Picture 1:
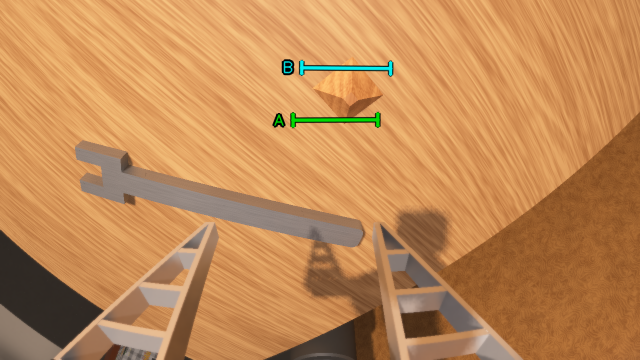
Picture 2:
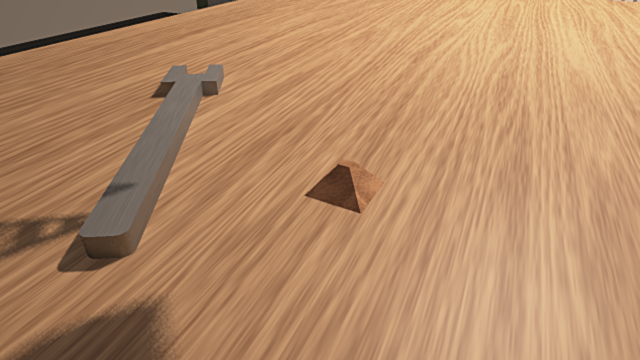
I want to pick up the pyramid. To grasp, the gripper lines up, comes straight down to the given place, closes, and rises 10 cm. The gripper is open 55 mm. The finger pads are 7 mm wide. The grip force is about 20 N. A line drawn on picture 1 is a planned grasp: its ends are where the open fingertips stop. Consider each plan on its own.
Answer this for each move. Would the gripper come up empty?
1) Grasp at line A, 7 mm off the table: Yes.
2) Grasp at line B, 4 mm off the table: Yes.
